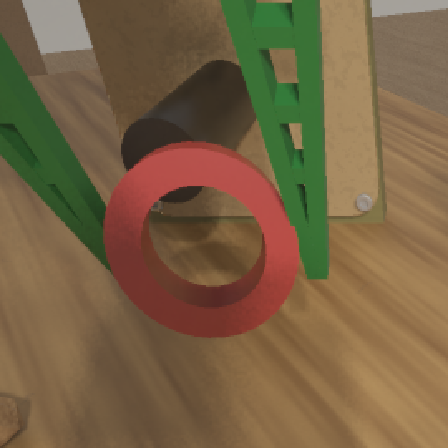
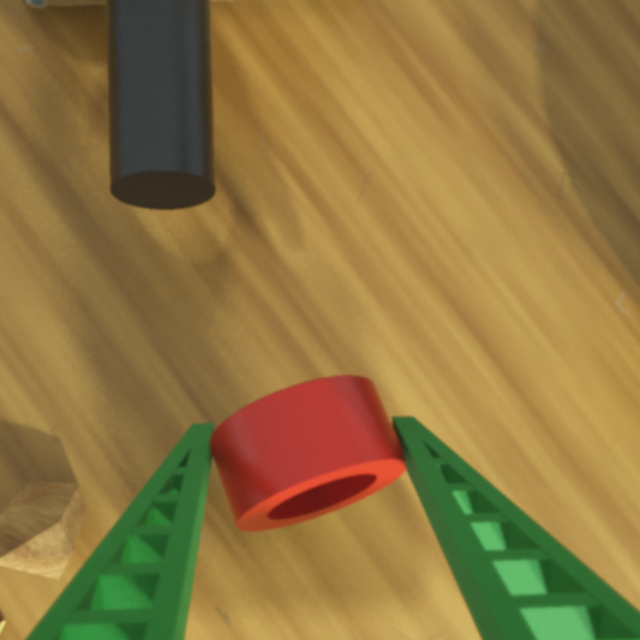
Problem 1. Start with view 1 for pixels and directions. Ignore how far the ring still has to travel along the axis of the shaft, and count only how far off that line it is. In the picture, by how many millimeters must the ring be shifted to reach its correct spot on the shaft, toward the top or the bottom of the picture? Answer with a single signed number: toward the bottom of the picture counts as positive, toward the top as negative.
+0.9 mm

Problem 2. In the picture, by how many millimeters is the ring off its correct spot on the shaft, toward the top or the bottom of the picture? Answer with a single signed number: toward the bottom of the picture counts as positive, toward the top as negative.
-0.9 mm

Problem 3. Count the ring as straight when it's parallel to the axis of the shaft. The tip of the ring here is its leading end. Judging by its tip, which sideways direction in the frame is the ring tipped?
Left

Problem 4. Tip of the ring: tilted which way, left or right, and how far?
17° to the left

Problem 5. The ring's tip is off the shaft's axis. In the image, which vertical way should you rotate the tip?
Up

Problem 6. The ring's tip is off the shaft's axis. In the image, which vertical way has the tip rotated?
Down

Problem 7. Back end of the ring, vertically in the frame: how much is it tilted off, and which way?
12°, up

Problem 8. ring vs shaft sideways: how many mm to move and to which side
24.1 mm, left
